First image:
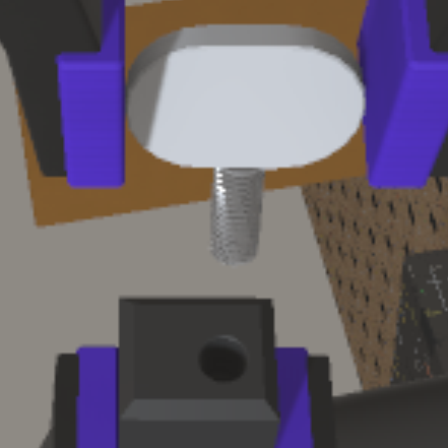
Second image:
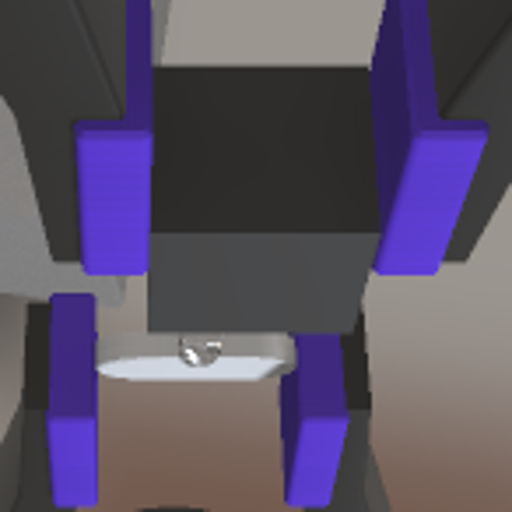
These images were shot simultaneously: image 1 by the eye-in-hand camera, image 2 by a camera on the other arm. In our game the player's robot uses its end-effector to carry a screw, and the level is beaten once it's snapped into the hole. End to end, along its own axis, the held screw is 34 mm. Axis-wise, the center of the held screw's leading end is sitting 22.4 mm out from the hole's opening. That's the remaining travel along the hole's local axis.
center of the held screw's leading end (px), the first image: (233, 248)
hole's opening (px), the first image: (223, 359)
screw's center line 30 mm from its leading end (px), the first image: (246, 61)
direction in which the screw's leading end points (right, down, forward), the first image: [0.02, 0.73, 0.69]
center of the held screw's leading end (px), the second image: (203, 322)
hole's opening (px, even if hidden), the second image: (214, 272)
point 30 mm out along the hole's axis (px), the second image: (203, 378)
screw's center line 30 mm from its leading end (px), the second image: (193, 363)
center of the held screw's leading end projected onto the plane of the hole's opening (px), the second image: (212, 237)
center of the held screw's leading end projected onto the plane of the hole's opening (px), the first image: (224, 330)
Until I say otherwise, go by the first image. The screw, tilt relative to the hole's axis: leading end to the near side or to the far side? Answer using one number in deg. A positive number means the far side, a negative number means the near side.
-13
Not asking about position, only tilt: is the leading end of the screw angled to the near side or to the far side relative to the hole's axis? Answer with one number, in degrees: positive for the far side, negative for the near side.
-13
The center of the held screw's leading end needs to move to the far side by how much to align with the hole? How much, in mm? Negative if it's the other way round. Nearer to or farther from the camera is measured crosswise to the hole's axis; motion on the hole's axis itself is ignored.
-4
